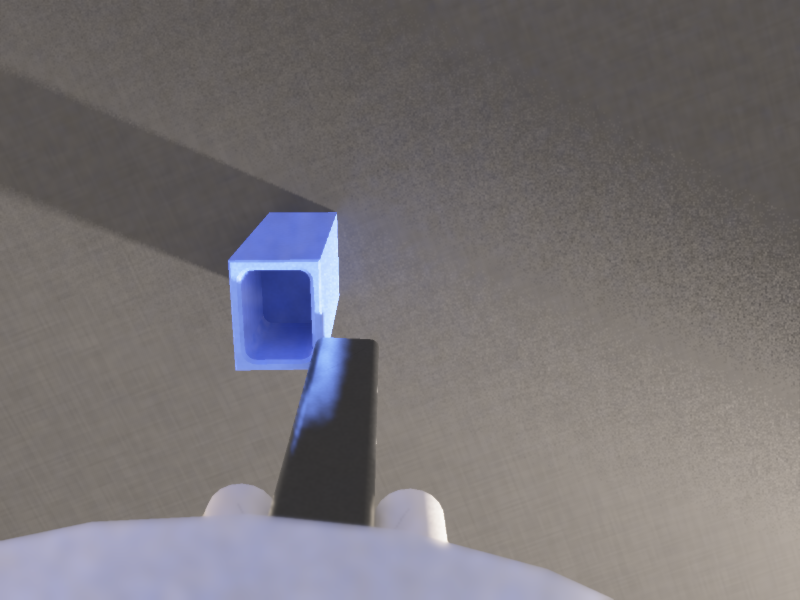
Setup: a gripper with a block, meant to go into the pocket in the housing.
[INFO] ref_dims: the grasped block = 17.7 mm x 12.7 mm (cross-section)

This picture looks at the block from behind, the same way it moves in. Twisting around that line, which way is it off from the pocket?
Clockwise.
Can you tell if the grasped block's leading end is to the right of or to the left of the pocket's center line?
right
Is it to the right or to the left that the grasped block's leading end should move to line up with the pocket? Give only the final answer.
left
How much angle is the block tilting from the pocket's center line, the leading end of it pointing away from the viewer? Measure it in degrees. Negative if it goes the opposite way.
0
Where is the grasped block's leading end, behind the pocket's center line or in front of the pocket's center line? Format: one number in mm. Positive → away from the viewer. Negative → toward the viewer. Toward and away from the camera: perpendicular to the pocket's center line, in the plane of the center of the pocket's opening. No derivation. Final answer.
8.3
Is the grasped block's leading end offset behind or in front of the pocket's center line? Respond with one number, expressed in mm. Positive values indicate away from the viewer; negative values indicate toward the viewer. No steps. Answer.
8.3
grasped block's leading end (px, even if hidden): (346, 378)
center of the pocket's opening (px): (276, 316)
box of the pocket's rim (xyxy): [239, 270, 312, 361]
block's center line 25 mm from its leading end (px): (338, 432)
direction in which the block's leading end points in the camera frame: [-0.02, -0.27, 0.96]
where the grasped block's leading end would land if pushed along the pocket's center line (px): (346, 375)
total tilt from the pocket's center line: 0 degrees
